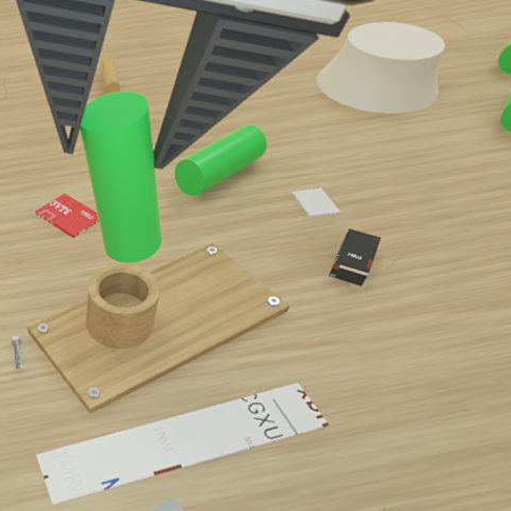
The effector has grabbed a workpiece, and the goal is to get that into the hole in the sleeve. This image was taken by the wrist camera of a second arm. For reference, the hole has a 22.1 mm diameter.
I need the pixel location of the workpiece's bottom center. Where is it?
(132, 243)
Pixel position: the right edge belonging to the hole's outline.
(149, 289)
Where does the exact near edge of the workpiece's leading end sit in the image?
(130, 263)
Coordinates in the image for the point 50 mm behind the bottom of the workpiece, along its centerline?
(115, 126)
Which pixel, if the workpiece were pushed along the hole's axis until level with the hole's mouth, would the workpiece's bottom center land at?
(125, 303)
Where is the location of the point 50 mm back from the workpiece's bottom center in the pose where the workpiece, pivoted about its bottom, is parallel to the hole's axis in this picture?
(147, 120)
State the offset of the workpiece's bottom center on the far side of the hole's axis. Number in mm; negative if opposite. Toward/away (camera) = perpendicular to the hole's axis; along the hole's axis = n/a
-9.4
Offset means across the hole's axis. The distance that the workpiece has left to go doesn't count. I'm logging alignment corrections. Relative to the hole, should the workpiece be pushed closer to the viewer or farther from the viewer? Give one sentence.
It should be pushed farther from the viewer.
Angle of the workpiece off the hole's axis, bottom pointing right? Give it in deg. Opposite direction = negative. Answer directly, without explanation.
12
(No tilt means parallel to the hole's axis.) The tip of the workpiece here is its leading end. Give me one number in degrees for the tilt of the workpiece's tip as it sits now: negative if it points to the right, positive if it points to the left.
-12°
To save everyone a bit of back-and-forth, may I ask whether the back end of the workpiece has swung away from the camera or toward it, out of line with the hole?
Toward
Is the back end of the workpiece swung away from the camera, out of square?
No
